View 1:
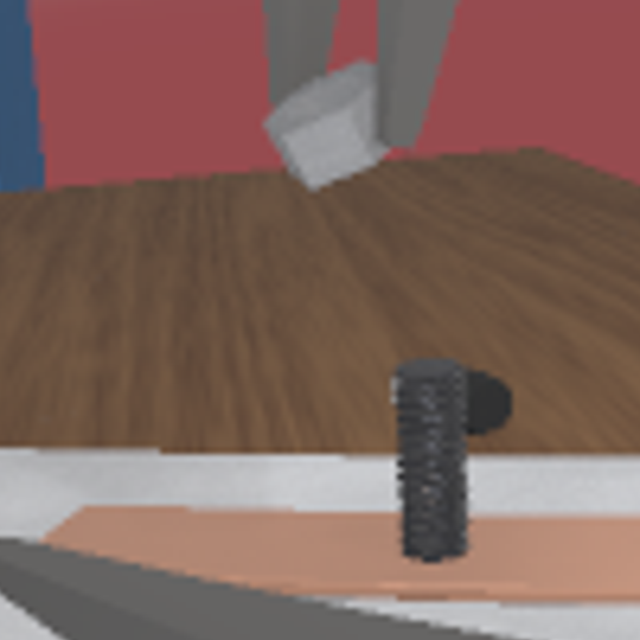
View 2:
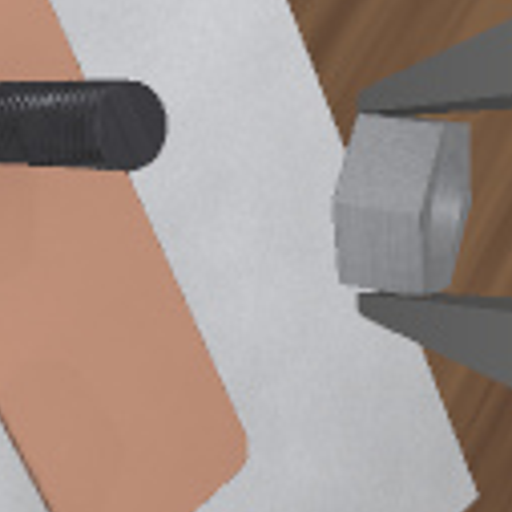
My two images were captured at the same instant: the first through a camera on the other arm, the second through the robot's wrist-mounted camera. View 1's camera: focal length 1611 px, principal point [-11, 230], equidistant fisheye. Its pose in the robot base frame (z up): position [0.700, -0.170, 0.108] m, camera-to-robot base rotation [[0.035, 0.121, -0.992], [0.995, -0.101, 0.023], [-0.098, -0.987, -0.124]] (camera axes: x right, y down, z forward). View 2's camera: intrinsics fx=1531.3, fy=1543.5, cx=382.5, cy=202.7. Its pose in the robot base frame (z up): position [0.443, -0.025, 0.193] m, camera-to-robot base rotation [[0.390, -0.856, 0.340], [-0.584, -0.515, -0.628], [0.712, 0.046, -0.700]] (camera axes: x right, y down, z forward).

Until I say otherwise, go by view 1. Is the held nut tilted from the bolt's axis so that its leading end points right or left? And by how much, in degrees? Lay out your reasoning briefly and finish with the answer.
Leading end at [352, 151]
10 mm back along its center line: [317, 87]
If it were straight, that would be at [346, 75]
The difference has a component of 28.8 px left
At about 7.58 px/mm, that's 28.8 / 7.58 = 3.8 mm
Its tail end leans asin(3.8 / 10) = 22° that way, so its leading end points right
So: 22° right

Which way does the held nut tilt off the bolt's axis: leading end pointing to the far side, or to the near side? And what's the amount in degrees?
17° to the far side

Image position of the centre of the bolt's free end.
[428, 366]

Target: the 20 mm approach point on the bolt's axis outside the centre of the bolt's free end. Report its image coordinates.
[420, 218]

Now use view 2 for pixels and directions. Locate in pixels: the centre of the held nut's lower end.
[362, 196]

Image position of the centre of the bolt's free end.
[133, 125]

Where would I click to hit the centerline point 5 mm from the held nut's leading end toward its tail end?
[411, 203]

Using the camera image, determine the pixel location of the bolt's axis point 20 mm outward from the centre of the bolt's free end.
[254, 128]

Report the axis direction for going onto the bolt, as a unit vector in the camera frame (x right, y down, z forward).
[-0.71, -0.05, 0.70]

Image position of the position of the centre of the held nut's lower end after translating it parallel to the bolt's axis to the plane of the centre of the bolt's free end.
[173, 184]

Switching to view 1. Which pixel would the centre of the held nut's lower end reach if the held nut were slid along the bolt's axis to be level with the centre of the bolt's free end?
[366, 369]

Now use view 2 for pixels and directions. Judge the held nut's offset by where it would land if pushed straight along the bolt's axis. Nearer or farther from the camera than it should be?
farther

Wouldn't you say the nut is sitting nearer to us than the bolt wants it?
No

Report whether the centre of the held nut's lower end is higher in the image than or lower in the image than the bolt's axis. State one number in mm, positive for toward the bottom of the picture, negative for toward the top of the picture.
+6.2

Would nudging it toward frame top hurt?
No
